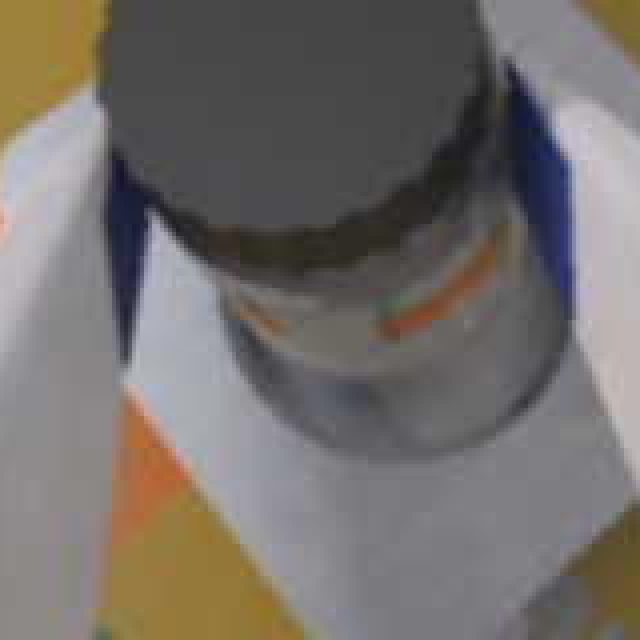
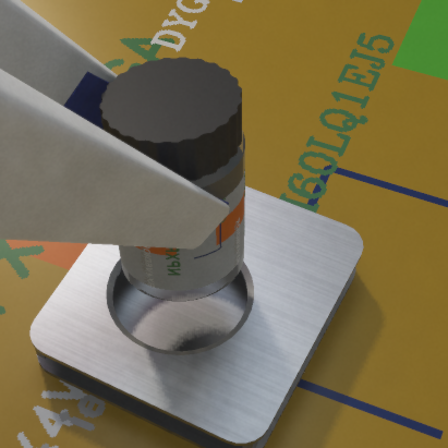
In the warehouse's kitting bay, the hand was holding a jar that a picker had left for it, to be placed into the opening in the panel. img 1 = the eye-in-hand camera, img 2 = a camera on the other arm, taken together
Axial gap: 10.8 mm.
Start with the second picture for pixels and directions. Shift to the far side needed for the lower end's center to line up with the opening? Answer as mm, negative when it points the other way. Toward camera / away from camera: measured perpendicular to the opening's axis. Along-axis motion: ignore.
-3.7
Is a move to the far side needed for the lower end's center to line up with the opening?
no
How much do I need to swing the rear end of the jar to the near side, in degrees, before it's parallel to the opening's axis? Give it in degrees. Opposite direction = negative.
9
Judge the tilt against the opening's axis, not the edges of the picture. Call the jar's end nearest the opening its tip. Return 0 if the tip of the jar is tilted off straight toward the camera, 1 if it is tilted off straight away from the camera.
0
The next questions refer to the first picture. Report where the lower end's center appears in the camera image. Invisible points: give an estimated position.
(374, 234)
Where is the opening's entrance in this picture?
(397, 276)
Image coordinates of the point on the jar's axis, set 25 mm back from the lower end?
(340, 163)
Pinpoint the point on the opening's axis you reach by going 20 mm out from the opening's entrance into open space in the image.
(401, 229)
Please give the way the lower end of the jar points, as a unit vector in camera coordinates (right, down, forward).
[0.17, 0.45, 0.87]
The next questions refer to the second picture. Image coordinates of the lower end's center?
(182, 260)
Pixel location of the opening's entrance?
(179, 291)
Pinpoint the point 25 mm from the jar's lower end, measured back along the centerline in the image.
(177, 195)
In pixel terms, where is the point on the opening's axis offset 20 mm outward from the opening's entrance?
(179, 251)
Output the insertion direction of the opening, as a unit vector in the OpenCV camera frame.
[0.05, 0.43, 0.90]
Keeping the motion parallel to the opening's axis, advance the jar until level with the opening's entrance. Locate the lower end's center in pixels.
(182, 281)
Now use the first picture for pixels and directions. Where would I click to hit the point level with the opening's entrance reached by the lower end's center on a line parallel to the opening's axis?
(373, 259)
